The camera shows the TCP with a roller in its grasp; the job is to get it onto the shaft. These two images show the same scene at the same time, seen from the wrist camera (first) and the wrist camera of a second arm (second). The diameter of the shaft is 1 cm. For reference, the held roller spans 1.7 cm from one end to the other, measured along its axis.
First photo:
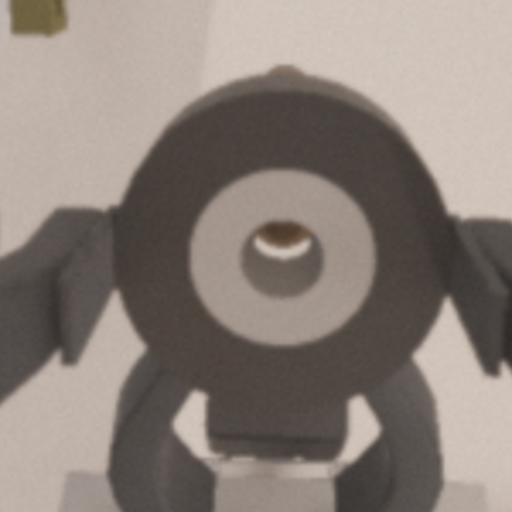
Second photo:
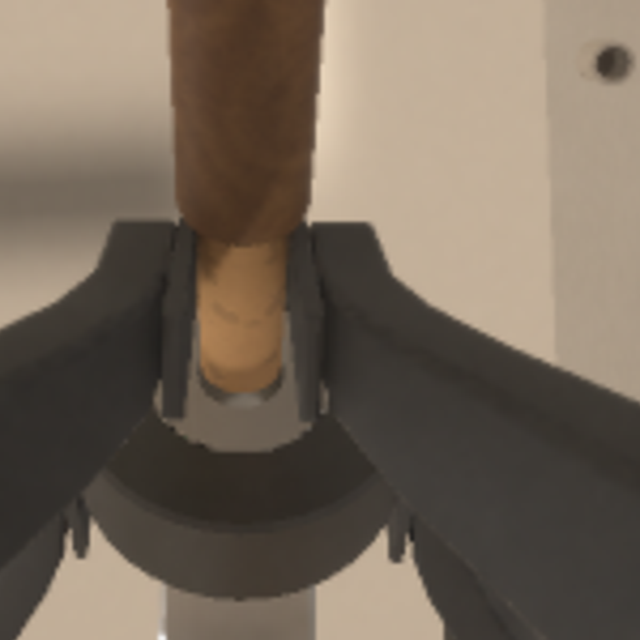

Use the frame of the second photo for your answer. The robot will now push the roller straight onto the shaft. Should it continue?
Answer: Yes. It's lined up and straight, so push it straight on.
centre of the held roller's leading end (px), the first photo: [283, 221]
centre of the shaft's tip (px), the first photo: [283, 221]
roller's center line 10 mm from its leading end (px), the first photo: [282, 243]
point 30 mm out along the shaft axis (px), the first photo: [282, 296]
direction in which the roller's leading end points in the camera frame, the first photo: [0.02, -0.27, 0.96]
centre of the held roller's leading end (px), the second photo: [240, 372]
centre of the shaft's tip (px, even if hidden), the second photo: [240, 369]
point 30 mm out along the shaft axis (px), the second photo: [238, 496]
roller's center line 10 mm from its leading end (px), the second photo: [240, 418]
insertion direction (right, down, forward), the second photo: [-0.01, -0.70, -0.71]
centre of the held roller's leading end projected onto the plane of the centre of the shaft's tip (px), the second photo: [240, 369]
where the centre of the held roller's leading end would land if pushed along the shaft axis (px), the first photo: [283, 220]
